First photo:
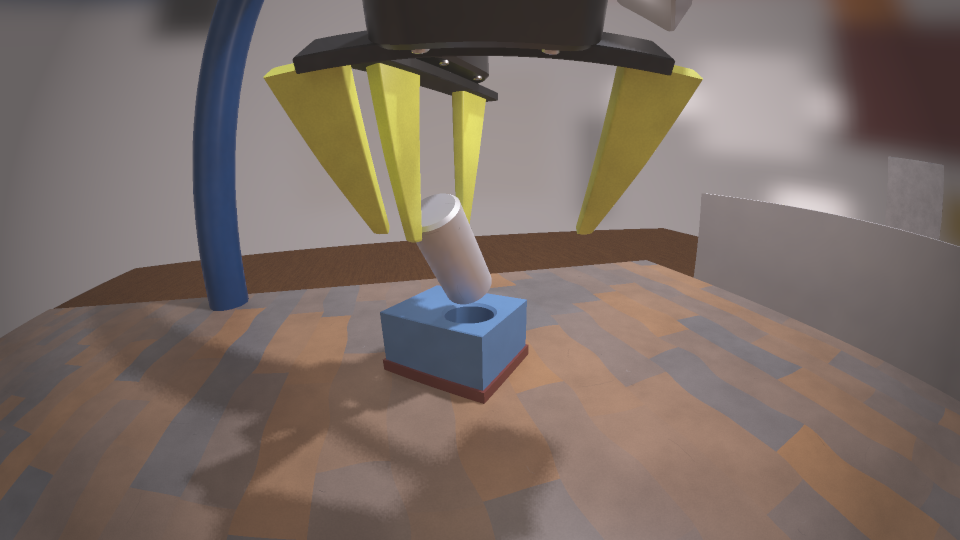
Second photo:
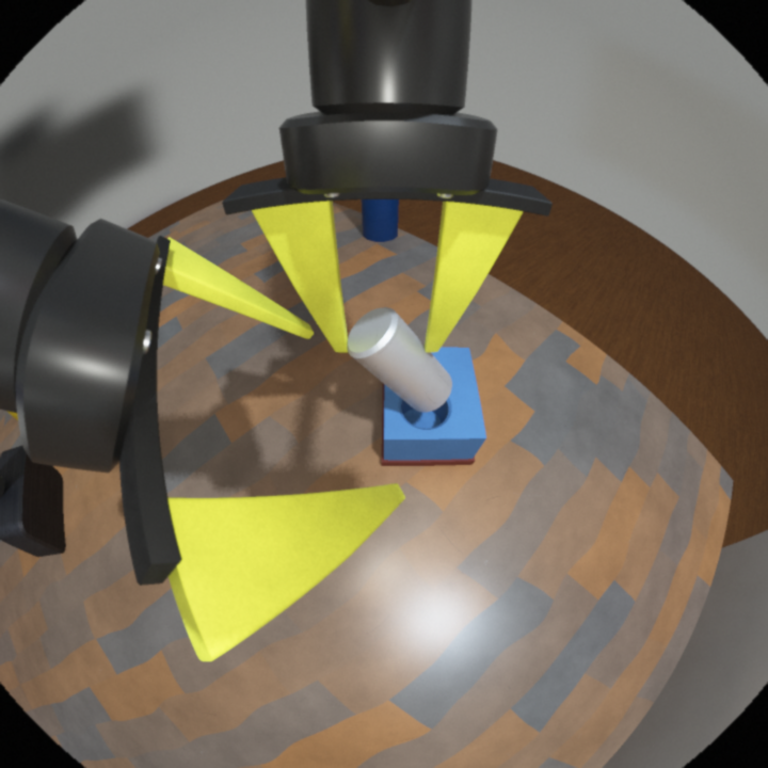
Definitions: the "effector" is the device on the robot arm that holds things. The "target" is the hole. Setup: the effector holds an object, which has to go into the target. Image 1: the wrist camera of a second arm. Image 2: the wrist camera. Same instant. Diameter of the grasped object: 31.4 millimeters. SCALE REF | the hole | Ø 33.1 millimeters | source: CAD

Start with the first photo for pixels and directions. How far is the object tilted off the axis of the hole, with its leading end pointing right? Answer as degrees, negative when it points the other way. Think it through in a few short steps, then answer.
Leading end at (469, 286)
50 mm back along its center line: (441, 230)
If it were straight, that would be at (467, 209)
The difference has a component of 24.9 px left
At about 1.7 px/mm, that's 24.9 / 1.7 = 14.6 mm
Its rear end leans asin(14.6 / 50) = 17° that way, so its leading end points right
So: 17
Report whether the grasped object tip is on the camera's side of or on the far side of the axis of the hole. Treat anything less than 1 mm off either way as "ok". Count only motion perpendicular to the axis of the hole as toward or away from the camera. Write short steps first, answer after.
The first photo: leading end at (469, 286), hole at (469, 312)
The second photo: leading end at (431, 391), hole at (425, 405)
Let g be the gap along the axis, d the offset away from the first photo's camera, and s the offset to the right in the first photo
s ≈ 0.6 mm
In the first photo it looks 16.7 mm out along the axis: 0.93 g + 0.37 d = 16.7
In the second photo it looks 1.6 mm across the axis (right is positive): 0.7 d + 0.71 s = 1.6
Solving: g = 17.3 mm, d = 1.7 mm
So: far side
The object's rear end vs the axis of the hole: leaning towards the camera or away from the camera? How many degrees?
towards, 31°
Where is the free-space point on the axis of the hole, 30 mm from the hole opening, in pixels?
(467, 268)
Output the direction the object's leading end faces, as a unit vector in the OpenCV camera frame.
[0.29, 0.66, 0.70]
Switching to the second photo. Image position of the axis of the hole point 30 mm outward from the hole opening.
(430, 379)
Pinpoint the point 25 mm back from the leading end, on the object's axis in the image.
(411, 371)
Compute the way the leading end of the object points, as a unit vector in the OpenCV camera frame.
[0.57, 0.48, 0.67]
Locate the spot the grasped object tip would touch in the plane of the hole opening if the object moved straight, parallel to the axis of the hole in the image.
(427, 405)
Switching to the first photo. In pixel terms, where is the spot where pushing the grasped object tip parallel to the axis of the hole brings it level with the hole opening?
(470, 311)
